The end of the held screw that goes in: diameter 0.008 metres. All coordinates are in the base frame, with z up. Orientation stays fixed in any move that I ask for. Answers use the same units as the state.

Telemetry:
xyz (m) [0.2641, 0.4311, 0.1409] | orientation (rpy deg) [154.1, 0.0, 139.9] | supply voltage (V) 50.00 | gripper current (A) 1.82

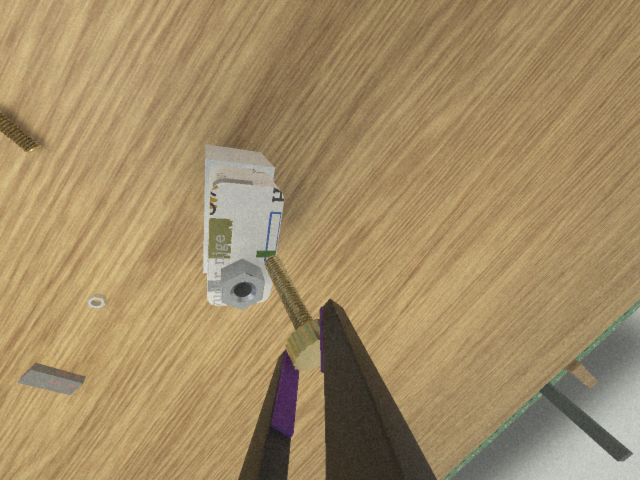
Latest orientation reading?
[154.1, 0.0, 139.9]

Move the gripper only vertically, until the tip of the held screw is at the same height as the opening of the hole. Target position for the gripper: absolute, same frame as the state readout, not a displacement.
[0.2641, 0.4311, 0.1384]
